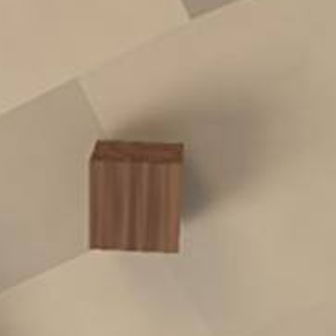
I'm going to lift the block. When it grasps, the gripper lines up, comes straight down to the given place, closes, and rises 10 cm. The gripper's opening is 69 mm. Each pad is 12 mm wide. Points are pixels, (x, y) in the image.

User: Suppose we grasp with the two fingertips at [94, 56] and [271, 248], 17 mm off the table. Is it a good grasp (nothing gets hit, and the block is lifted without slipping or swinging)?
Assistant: No
